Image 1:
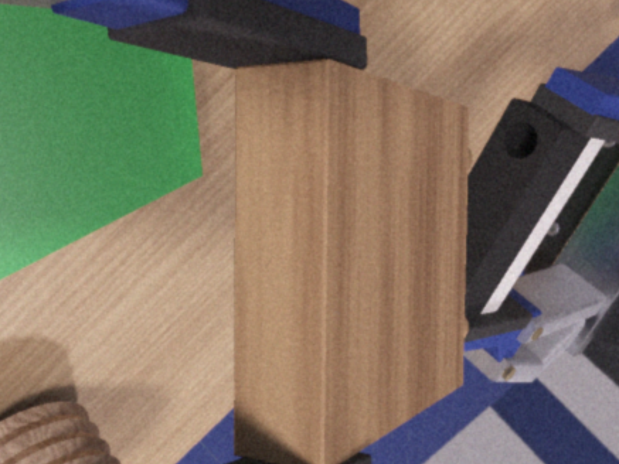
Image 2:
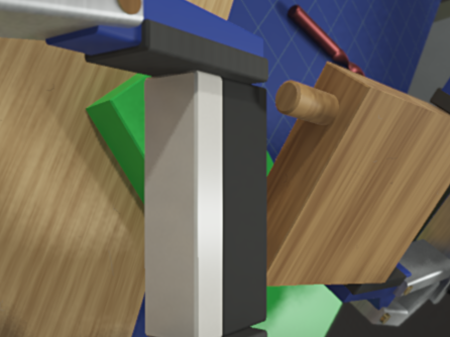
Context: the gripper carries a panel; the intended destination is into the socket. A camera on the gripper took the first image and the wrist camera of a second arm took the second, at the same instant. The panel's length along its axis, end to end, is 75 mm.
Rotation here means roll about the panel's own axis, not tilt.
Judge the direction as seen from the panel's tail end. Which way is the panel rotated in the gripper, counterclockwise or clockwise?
clockwise
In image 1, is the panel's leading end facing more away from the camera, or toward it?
away
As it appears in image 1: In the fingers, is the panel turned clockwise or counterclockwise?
clockwise
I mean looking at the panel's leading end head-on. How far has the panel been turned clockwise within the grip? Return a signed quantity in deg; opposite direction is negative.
-2
